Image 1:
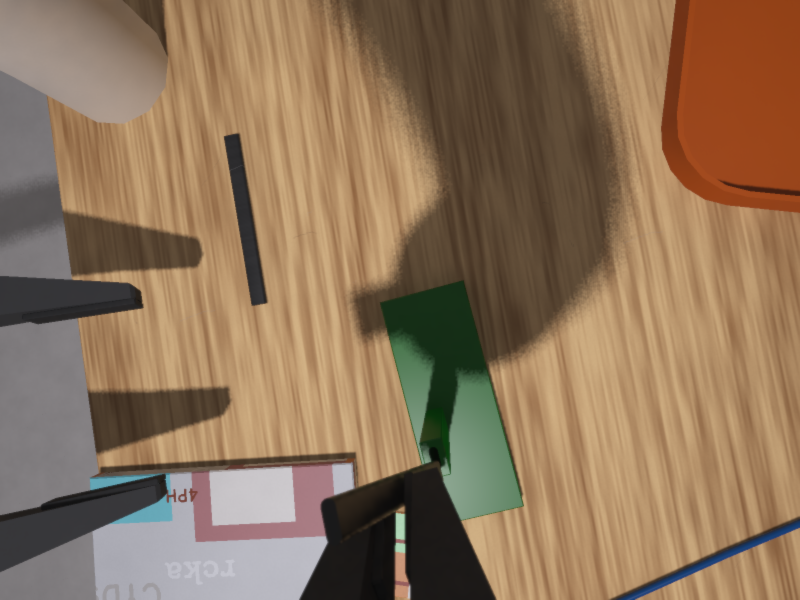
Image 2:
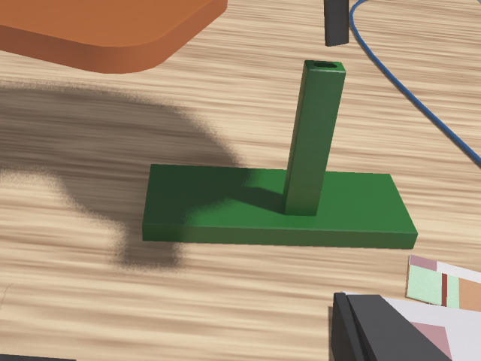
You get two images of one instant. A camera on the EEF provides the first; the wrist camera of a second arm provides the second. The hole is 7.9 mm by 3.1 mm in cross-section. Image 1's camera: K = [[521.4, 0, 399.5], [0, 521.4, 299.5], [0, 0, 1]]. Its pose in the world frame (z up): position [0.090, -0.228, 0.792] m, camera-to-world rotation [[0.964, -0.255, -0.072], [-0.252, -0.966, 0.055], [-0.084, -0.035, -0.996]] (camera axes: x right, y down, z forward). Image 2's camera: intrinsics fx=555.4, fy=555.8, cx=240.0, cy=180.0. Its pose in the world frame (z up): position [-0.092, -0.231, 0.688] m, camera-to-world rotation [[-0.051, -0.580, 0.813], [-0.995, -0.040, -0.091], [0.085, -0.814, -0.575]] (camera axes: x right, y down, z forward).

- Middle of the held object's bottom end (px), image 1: (437, 472)
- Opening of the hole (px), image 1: (435, 458)
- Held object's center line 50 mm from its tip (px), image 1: (390, 494)
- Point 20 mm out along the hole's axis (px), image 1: (433, 476)
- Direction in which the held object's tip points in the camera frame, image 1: [0.28, 0.21, 0.94]
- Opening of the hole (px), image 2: (325, 65)
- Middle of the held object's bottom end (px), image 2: (336, 43)
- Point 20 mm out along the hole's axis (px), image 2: (336, 3)
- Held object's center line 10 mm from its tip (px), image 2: (336, 14)
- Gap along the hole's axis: 7.7 mm
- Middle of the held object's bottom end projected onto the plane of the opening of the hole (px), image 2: (332, 65)
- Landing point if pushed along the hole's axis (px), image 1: (437, 465)
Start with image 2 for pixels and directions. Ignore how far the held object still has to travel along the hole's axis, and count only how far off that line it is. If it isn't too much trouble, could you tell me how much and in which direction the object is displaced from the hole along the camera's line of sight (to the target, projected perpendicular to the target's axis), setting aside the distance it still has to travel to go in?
0.8 mm away from the camera
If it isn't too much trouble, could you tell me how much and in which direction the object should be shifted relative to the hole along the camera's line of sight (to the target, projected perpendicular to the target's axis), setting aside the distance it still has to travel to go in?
0.8 mm toward the camera
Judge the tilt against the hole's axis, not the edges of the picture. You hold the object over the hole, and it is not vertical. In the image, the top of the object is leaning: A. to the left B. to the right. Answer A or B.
A
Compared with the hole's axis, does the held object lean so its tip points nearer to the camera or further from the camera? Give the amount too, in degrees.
Further, 12°
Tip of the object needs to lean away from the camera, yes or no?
No
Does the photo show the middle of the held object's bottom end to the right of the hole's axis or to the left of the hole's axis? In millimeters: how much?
Right, 2.3 mm
